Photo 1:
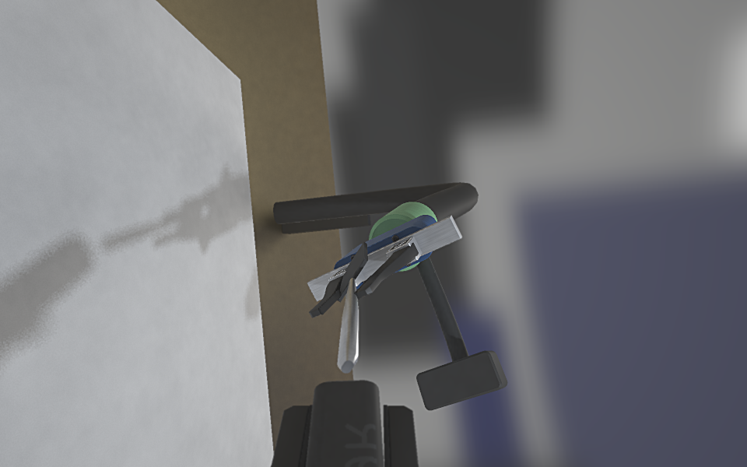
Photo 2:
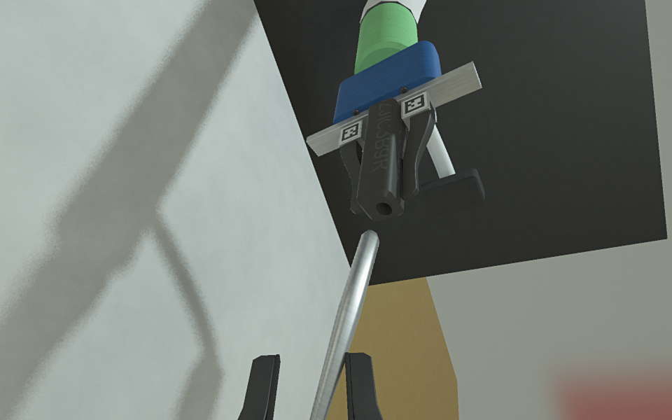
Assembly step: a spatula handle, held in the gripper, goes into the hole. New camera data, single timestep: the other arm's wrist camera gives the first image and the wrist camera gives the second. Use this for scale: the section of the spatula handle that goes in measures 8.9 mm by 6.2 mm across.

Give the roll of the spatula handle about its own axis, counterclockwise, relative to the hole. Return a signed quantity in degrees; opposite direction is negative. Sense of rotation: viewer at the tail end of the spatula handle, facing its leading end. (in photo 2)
33.0
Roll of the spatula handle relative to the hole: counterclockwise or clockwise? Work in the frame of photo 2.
counterclockwise
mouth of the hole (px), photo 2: [384, 209]
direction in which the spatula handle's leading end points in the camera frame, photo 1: [0.03, 0.22, -0.97]
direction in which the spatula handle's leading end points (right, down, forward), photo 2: [0.26, -0.60, 0.76]
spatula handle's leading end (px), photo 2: [371, 233]
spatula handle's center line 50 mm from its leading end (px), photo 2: [345, 323]
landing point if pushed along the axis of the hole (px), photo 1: [346, 410]
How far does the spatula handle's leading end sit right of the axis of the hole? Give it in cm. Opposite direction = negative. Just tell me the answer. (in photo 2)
-0.5
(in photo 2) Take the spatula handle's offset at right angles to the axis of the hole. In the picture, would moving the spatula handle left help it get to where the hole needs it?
No
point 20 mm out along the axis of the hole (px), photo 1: [354, 351]
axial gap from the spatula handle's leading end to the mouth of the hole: 1.8 cm
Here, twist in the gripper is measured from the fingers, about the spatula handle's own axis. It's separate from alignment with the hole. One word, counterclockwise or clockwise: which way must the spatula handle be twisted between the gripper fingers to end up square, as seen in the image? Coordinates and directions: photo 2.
counterclockwise
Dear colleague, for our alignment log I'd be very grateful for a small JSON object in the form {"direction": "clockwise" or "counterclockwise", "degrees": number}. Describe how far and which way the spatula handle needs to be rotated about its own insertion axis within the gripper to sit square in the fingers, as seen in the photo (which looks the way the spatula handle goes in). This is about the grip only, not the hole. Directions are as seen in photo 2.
{"direction": "counterclockwise", "degrees": 27.7}
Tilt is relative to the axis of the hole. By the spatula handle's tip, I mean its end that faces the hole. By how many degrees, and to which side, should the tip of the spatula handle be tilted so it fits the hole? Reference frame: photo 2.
7.1° to the left
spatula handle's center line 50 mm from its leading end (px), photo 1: [350, 309]
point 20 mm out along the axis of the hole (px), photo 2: [381, 242]
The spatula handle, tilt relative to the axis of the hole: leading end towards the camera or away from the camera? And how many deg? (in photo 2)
away, 13.2 degrees
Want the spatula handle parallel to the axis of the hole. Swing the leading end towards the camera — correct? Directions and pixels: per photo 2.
yes
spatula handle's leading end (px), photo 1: [347, 366]
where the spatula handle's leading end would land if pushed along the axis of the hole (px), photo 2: [374, 204]
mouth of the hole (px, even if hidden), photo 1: [354, 398]
